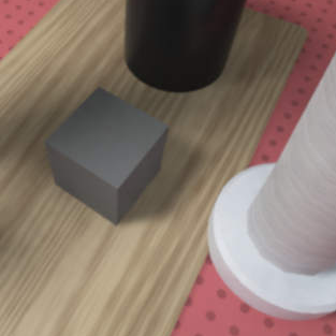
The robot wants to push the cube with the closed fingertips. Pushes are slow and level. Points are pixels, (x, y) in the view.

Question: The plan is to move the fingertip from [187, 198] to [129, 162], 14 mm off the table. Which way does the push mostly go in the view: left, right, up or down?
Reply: left

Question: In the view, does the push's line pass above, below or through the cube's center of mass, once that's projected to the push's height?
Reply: Above it

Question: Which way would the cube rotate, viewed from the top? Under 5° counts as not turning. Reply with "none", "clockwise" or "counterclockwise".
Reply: counterclockwise
